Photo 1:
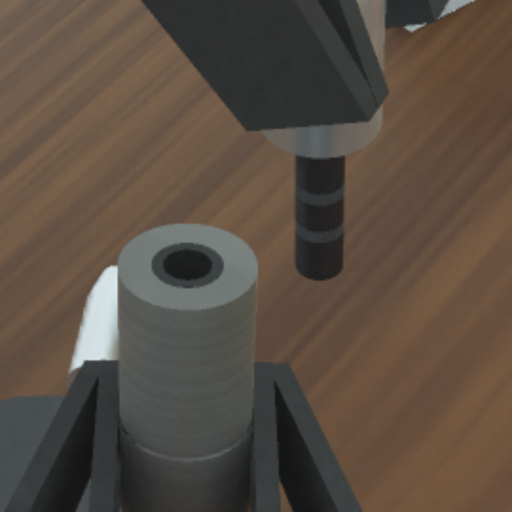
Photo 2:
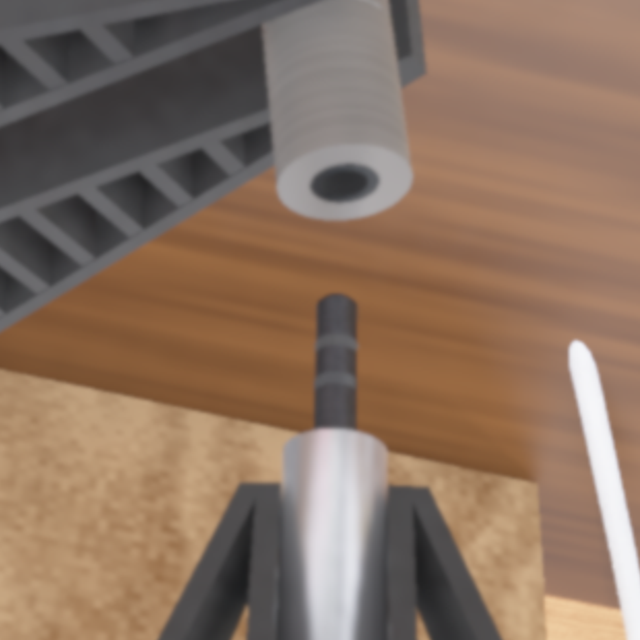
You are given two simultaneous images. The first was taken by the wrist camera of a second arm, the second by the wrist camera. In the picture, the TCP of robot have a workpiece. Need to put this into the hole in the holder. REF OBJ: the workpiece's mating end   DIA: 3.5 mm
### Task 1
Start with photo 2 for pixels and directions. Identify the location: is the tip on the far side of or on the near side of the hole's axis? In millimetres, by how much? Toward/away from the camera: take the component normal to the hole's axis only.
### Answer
far side, 11.1 mm
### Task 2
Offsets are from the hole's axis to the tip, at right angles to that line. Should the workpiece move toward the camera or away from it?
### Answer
toward
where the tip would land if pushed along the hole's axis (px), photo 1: [316, 315]
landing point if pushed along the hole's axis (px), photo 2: [332, 256]
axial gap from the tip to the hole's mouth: 4.3 mm
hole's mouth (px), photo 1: [187, 265]
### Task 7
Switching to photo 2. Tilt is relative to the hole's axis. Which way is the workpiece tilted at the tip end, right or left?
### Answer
Right
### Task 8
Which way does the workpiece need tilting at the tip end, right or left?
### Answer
Left
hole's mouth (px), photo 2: [344, 183]
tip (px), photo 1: [319, 269]
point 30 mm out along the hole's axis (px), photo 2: [384, 531]
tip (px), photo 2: [337, 300]
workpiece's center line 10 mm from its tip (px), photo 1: [319, 164]
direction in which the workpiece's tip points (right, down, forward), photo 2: [0.03, -0.83, 0.56]
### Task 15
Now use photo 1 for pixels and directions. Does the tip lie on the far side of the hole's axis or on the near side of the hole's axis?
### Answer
near side
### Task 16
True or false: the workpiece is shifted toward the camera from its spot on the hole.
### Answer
True
